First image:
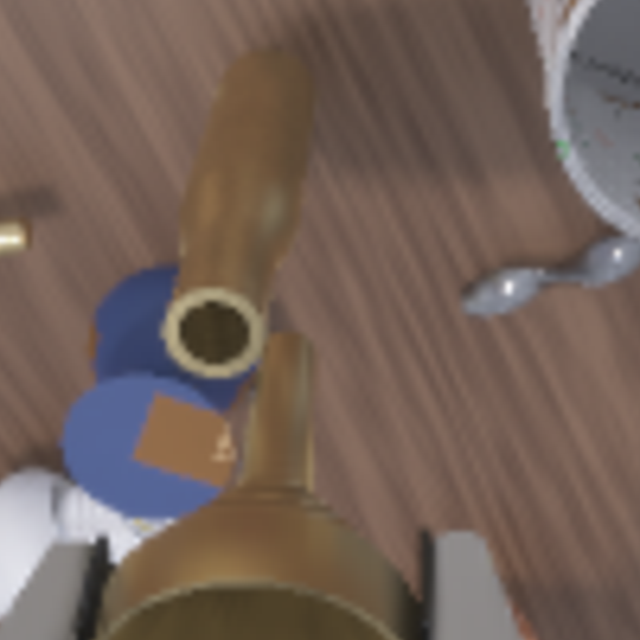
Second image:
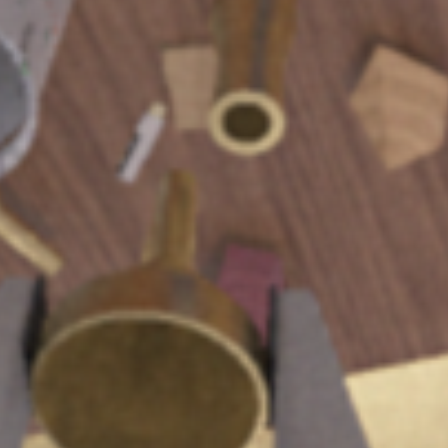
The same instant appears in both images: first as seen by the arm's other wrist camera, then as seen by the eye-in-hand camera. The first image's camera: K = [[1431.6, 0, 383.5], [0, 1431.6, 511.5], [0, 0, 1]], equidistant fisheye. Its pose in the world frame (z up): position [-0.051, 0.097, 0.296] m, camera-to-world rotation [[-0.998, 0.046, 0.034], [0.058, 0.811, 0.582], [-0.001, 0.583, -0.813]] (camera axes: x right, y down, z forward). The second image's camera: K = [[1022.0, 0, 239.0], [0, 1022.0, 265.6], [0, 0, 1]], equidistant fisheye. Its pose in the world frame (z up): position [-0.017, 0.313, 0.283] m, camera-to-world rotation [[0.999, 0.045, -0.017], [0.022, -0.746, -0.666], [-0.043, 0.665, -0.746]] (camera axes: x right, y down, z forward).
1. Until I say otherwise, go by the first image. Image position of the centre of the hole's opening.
(214, 333)

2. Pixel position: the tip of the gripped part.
(288, 353)

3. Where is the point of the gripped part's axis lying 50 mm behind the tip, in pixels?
(262, 615)

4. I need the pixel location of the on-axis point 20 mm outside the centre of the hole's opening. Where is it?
(199, 403)

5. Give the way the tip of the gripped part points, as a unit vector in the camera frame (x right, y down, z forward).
[0.01, -0.66, 0.75]

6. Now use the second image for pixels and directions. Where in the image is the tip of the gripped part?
(178, 185)

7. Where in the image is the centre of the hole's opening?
(246, 123)

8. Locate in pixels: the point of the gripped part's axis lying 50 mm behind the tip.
(154, 351)

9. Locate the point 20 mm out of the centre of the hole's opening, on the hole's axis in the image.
(242, 181)

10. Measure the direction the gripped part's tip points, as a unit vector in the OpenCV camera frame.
[0.03, -0.59, 0.81]

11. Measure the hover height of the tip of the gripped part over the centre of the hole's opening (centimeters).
1.6 cm

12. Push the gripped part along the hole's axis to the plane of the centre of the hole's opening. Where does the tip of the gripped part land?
(185, 139)

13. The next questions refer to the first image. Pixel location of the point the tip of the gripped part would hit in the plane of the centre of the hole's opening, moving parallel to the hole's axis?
(295, 300)

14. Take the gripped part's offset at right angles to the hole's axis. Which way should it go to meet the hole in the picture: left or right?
Left

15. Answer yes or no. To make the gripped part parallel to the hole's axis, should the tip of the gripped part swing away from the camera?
yes

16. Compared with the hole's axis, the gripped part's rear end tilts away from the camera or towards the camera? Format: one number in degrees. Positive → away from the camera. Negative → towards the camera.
6

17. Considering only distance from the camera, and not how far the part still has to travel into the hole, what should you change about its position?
Move it farther from the camera

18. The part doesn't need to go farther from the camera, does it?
Yes, it does.

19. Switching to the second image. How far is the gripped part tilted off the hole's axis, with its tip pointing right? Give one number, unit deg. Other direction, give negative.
0
